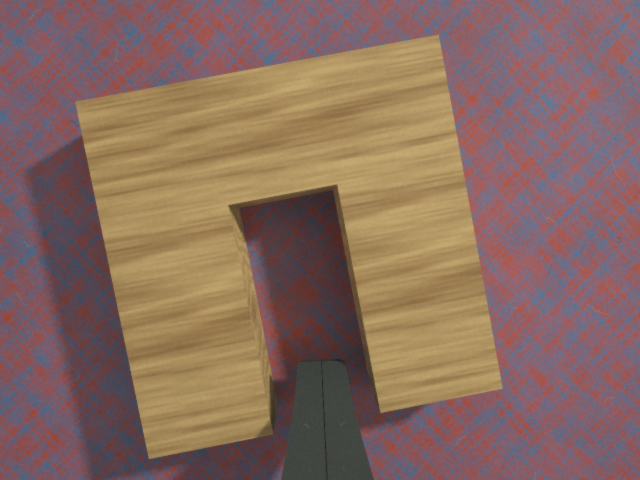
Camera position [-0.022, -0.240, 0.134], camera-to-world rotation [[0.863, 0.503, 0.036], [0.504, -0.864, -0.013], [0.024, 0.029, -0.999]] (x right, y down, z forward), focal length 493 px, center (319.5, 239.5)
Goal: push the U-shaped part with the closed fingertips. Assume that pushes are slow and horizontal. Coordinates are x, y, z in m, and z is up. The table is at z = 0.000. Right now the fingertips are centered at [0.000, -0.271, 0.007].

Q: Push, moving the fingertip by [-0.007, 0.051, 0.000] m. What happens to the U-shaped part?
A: It slides, and turns counterclockwise by about 30° (seen from above).
